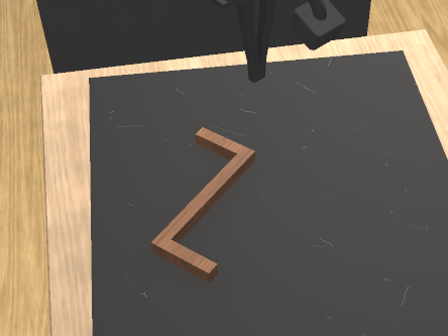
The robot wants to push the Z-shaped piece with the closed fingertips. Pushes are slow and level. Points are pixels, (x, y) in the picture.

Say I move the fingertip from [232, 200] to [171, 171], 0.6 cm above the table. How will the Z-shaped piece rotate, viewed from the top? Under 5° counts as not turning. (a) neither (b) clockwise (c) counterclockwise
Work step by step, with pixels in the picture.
In the picture, it goes mostly left.
The center of mass is at [205, 199].
The push's line passes above the center of mass.
Pushing left, above the center of mass, turns it counterclockwise.
Answer: c
